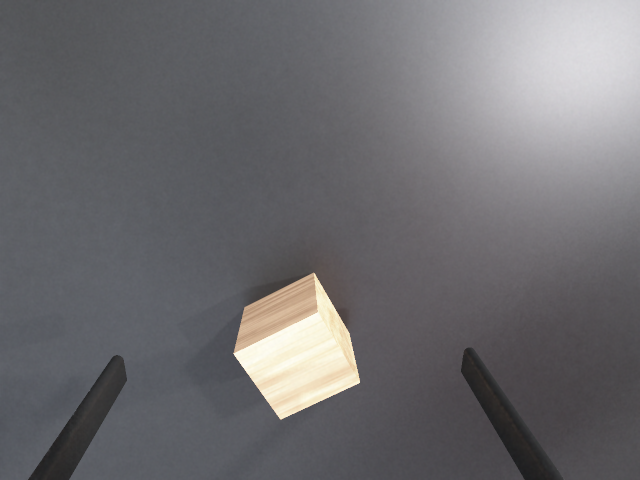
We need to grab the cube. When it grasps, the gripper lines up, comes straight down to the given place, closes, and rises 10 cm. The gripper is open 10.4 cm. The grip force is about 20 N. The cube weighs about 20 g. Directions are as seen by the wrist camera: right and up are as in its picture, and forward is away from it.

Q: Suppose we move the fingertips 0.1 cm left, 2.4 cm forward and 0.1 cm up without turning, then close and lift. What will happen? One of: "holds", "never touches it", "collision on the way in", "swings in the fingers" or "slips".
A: holds

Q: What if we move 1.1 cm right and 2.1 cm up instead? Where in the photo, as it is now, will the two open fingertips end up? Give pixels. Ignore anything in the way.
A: [164, 297] and [497, 292]

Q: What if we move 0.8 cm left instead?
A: [99, 367] and [435, 359]
